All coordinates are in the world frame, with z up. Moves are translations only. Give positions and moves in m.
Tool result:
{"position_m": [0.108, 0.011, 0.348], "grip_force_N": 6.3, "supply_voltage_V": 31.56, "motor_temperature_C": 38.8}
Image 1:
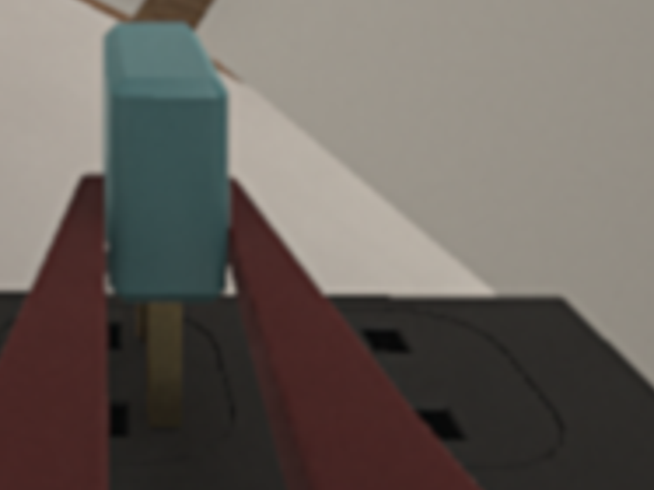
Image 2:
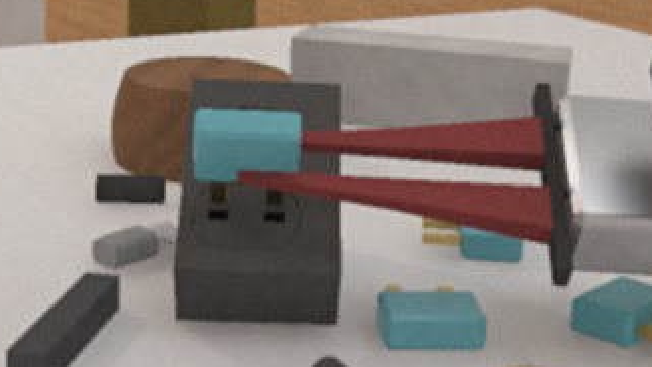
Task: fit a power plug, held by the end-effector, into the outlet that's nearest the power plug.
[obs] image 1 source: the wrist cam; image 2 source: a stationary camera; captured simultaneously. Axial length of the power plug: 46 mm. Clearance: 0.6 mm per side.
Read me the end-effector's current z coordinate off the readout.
0.348 m
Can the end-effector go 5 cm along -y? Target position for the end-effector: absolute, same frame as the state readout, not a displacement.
[0.108, -0.039, 0.348]
